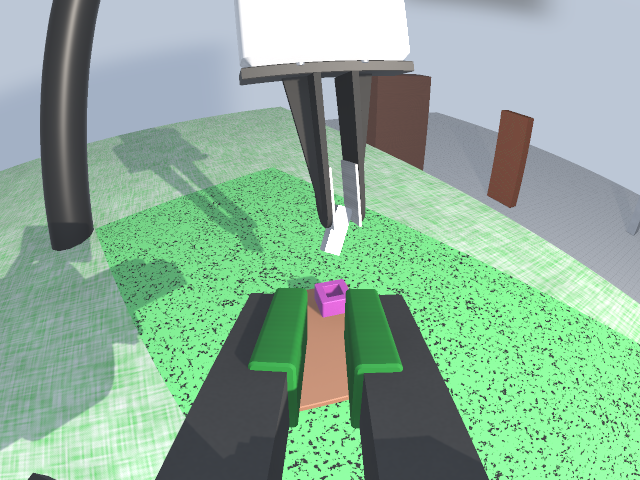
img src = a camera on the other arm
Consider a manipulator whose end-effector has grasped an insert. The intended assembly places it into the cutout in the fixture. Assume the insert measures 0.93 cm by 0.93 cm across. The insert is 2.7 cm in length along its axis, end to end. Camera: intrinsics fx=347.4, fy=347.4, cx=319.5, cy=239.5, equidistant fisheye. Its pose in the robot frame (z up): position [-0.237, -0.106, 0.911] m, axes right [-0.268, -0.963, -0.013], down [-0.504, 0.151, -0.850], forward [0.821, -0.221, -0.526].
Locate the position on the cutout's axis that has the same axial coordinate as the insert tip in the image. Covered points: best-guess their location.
(333, 252)

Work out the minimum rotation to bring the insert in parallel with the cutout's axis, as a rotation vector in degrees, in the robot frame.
[-25, -24, 0]

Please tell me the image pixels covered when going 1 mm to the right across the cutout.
1.6

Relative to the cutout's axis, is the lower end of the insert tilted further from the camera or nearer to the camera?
nearer

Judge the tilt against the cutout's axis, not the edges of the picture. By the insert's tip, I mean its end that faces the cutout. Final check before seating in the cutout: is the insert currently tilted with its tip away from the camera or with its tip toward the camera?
It is tilted with its tip 30.9° toward the camera.

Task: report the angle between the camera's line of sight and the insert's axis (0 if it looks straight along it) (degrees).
87.1°

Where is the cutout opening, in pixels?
(333, 290)

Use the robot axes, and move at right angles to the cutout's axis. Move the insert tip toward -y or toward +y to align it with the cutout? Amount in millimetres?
-y, 2 mm

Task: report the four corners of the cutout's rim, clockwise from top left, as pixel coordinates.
(322, 286), (338, 283), (343, 294), (327, 297)

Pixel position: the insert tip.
(329, 252)

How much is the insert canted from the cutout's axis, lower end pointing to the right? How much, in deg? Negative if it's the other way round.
-16.2

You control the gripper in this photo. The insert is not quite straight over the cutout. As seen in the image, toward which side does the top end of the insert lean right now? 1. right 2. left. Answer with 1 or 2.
1

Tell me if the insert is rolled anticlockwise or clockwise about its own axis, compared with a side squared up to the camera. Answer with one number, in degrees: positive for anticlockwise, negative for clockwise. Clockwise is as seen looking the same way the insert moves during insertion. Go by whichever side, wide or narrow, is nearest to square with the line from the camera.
20.0

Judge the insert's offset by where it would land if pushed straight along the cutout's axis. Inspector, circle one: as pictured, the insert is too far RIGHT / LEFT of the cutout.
Left

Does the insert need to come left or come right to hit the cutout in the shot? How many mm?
Right, 2 mm

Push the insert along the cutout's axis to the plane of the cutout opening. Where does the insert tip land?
(329, 290)

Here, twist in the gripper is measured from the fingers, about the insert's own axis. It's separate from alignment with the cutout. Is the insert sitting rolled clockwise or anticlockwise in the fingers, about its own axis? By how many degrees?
anticlockwise, 2.9°

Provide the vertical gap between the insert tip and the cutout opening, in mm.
29 mm

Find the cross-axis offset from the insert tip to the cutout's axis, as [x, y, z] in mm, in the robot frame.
[-0.5, -2.4, 0.0]

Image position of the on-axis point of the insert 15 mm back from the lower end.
(336, 227)

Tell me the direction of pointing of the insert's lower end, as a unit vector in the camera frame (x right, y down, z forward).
[-0.28, 0.96, 0.02]
